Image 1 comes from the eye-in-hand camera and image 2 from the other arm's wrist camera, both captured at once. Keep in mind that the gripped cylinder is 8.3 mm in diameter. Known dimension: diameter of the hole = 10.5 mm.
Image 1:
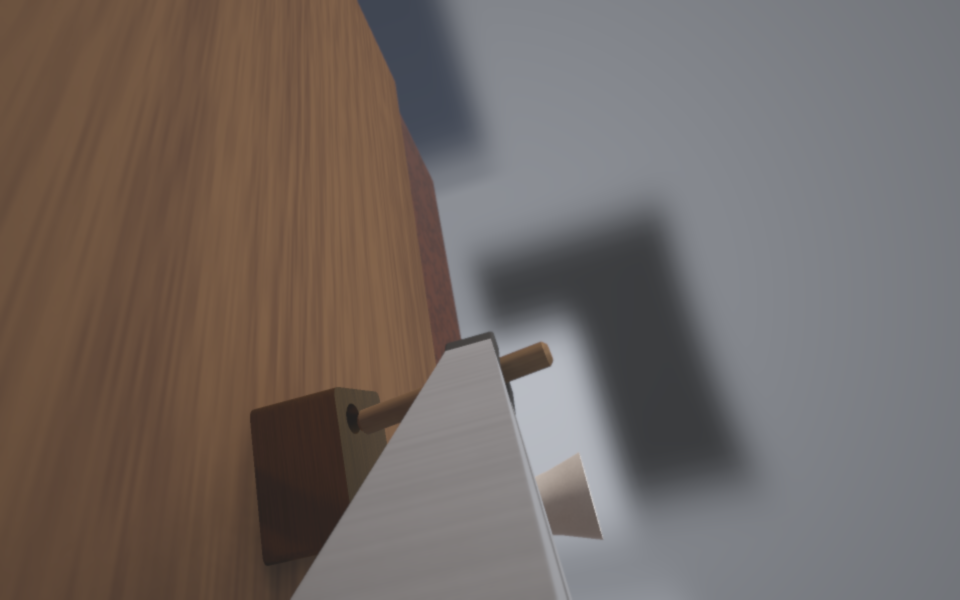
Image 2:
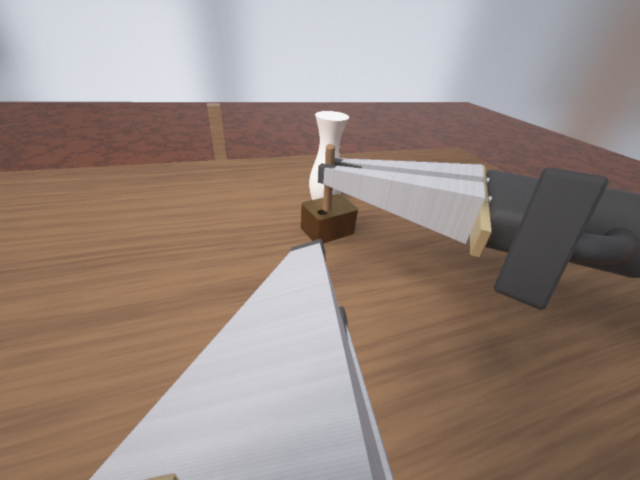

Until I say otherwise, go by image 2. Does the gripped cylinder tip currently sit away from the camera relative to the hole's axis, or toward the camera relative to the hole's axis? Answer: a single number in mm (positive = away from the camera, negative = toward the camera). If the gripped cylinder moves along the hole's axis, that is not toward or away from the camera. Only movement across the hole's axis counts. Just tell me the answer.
-2.1
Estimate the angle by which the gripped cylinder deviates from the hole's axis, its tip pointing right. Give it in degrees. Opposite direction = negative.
2
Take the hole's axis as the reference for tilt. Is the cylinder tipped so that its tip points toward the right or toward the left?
Its tip points toward the right.
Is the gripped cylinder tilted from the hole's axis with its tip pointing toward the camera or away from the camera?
away
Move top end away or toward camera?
away
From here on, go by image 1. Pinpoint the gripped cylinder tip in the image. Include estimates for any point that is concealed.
(361,423)
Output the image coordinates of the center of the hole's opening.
(353,418)
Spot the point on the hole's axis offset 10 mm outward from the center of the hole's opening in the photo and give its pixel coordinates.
(380,411)
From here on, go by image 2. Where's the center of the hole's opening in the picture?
(322,212)
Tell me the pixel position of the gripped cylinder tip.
(327,209)
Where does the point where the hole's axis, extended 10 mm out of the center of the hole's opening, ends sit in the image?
(322,203)
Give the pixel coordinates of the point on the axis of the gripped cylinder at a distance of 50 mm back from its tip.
(329,162)
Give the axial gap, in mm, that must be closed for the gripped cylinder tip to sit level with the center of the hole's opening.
4.7 mm
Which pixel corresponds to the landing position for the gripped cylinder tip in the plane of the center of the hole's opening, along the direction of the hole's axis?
(326,213)
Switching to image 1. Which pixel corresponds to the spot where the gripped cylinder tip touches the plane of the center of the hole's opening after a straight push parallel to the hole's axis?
(348,426)
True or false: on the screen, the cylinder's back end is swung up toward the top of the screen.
True
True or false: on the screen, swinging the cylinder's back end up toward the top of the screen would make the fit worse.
True
